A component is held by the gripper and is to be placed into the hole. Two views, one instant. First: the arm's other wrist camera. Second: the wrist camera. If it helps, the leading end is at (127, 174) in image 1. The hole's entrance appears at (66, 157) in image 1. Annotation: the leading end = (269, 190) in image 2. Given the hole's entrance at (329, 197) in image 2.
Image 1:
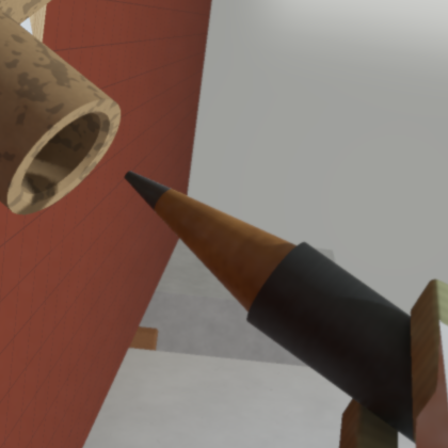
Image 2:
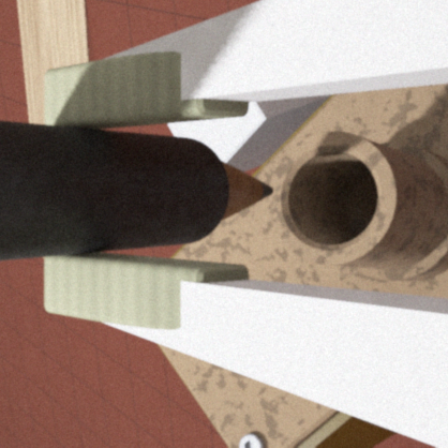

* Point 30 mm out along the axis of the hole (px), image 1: (208, 274)
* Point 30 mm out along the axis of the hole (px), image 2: (251, 180)
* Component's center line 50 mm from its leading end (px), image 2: (116, 190)
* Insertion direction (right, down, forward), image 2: [0.61, 0.09, 0.79]
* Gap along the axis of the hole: 6.8 mm
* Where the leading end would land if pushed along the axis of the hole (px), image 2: (286, 194)
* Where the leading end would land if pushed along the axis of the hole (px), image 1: (97, 149)
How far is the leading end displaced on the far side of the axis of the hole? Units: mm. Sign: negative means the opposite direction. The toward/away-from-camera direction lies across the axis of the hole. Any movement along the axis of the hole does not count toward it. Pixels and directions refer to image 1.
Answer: +7.3
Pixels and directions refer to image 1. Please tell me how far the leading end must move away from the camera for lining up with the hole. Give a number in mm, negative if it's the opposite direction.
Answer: -7.3
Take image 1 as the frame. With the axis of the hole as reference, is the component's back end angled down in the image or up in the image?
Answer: Up
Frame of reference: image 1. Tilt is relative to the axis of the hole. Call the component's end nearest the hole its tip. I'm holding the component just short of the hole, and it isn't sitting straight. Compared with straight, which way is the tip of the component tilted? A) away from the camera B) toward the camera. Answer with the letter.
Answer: A
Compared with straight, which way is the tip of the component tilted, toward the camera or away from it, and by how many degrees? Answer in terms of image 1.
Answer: Away from the camera, 5°
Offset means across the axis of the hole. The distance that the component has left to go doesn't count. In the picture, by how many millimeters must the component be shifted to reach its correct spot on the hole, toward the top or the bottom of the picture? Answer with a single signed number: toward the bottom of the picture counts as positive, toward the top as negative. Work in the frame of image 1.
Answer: +4.1 mm
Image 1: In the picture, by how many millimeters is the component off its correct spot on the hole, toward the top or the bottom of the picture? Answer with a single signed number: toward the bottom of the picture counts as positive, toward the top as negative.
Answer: -4.1 mm
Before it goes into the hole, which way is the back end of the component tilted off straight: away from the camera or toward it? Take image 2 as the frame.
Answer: The back end is tilted 3° toward the camera.
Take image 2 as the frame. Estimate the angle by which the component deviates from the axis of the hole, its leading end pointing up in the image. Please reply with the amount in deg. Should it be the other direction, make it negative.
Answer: +5
